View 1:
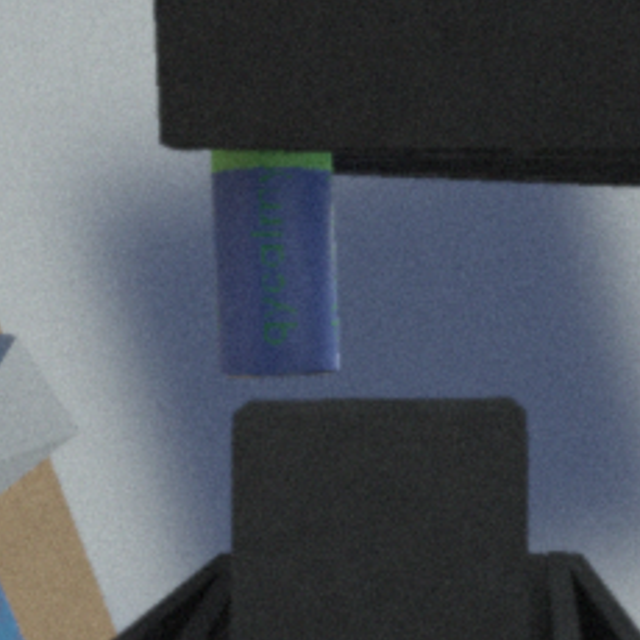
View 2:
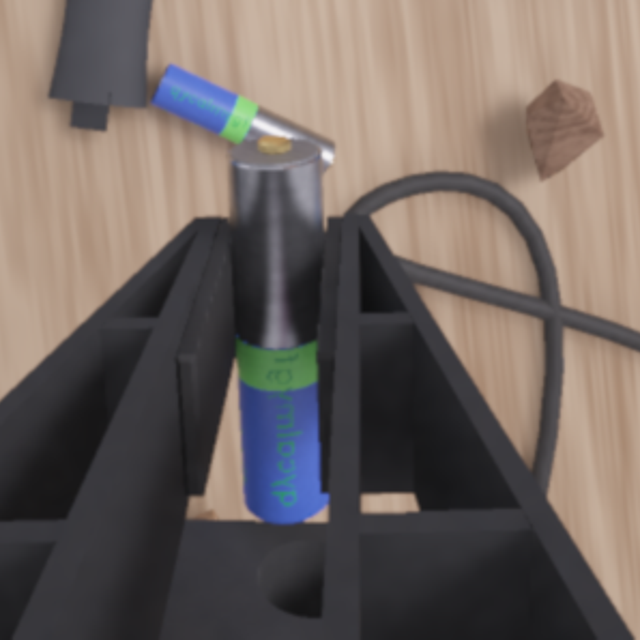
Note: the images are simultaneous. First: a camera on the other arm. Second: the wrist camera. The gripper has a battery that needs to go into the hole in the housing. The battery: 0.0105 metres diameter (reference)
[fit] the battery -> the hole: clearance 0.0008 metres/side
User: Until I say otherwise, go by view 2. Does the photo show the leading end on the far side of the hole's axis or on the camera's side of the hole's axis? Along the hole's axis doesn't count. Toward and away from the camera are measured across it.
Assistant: far side
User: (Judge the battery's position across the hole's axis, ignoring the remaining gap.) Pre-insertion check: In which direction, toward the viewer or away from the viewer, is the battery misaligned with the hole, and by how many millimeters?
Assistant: Away from the viewer, 9.2 mm
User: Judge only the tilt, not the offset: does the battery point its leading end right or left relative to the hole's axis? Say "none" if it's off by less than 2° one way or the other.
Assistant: right
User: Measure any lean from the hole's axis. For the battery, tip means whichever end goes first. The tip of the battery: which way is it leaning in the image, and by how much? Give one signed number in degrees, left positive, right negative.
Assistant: -7°
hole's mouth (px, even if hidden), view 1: (389, 411)
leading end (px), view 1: (279, 374)
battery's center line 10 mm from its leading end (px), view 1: (275, 261)
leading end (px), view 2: (287, 497)
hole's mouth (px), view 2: (311, 577)
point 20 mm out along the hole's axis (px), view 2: (329, 424)
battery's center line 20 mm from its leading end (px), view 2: (282, 348)
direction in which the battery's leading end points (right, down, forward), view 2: [0.00, 0.96, 0.28]
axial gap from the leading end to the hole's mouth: 3.2 mm
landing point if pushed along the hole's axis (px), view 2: (285, 519)
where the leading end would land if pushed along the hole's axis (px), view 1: (279, 411)
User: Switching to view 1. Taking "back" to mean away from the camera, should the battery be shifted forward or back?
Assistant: back
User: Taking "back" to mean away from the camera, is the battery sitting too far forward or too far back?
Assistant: too far forward
